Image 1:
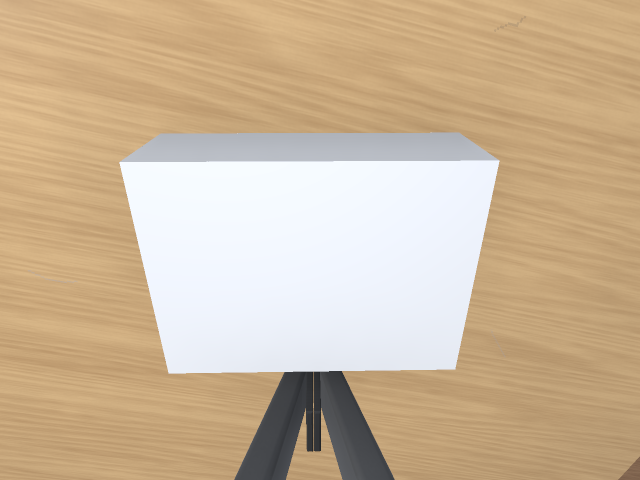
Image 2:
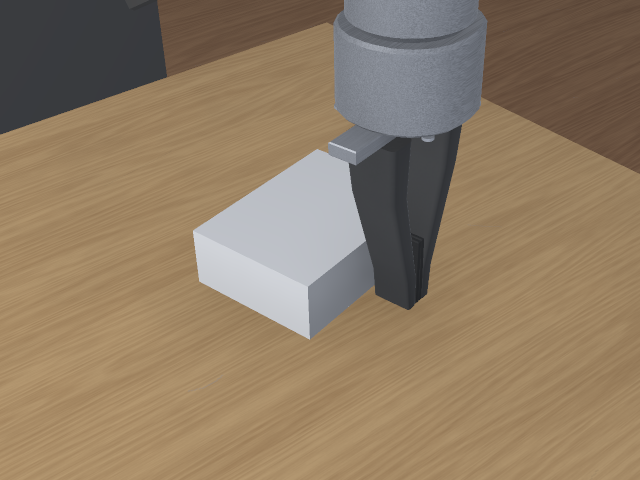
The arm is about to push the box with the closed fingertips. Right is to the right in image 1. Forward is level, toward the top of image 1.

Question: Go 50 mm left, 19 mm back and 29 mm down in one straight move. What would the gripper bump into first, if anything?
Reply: The table
